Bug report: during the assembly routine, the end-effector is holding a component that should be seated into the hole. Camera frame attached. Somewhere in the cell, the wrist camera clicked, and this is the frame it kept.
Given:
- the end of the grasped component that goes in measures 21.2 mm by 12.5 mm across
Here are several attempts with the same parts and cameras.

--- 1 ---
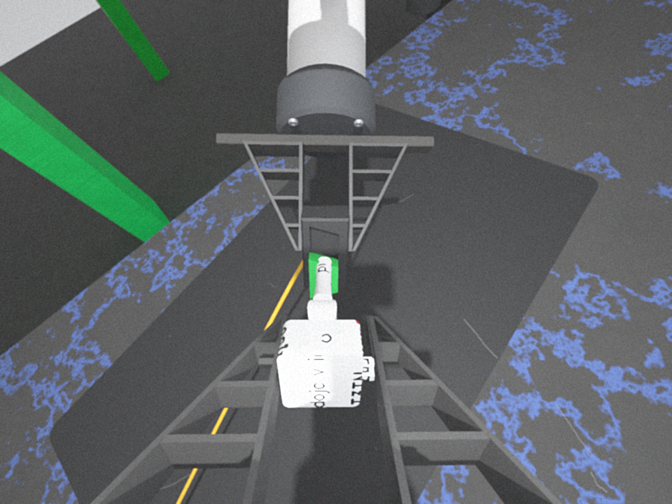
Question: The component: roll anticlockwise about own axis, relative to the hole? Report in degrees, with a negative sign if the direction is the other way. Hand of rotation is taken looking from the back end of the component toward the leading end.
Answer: 0.0

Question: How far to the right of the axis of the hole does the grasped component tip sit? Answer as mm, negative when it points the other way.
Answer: 0.0

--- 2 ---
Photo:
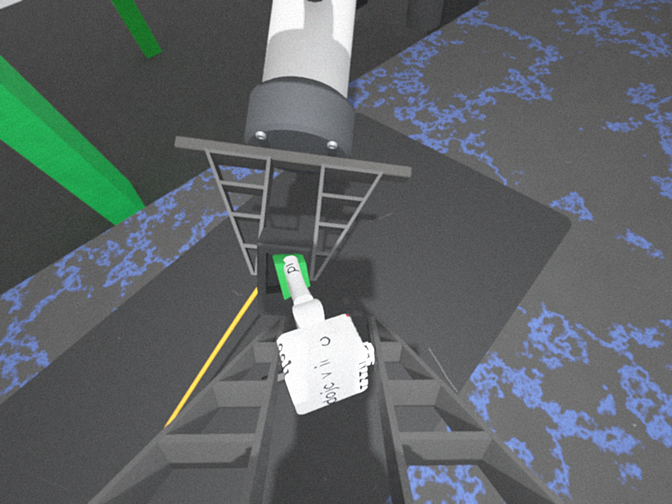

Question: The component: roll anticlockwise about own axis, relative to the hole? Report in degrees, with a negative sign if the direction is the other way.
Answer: +13.4

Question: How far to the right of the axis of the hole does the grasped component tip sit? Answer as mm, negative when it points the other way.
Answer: +2.6

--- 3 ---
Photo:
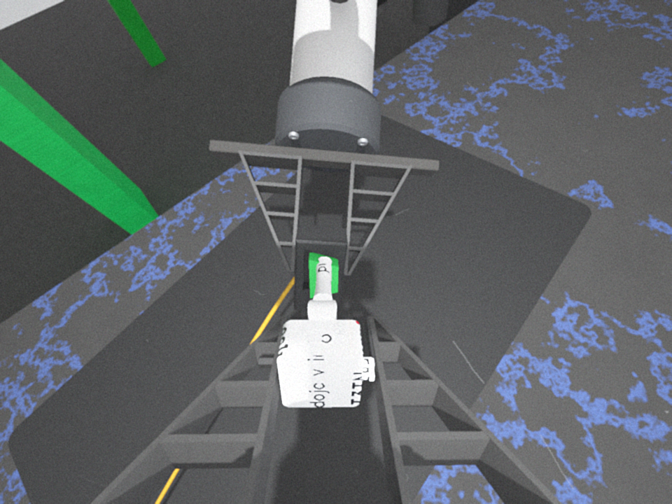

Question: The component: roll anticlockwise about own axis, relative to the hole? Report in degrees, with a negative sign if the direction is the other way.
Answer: +4.3

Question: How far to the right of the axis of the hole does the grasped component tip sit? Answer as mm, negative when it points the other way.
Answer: +2.5

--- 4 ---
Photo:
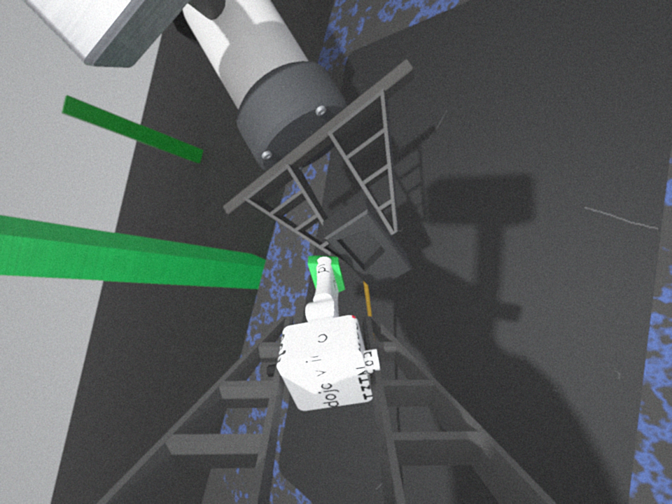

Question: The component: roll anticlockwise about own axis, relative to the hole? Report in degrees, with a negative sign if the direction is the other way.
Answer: -23.8

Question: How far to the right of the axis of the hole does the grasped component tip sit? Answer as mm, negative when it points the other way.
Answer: -18.2
